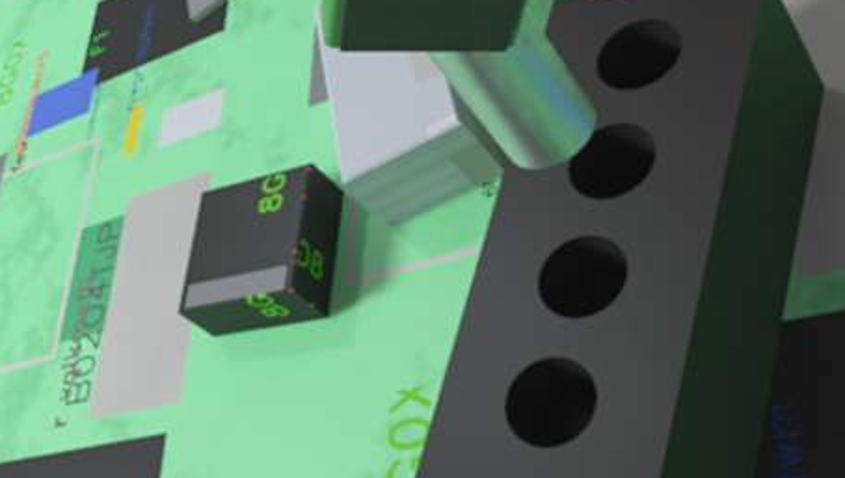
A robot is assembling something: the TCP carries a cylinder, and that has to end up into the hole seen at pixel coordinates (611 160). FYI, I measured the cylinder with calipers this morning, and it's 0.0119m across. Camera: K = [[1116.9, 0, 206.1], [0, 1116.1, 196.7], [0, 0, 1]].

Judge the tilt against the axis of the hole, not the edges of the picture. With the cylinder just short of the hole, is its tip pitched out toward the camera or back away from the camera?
Out toward the camera

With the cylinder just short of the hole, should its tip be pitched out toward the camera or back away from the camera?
Back away from the camera

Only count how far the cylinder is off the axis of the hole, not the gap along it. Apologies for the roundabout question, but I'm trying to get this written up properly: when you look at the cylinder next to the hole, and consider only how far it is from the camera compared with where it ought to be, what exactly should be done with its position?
Move it farther from the camera
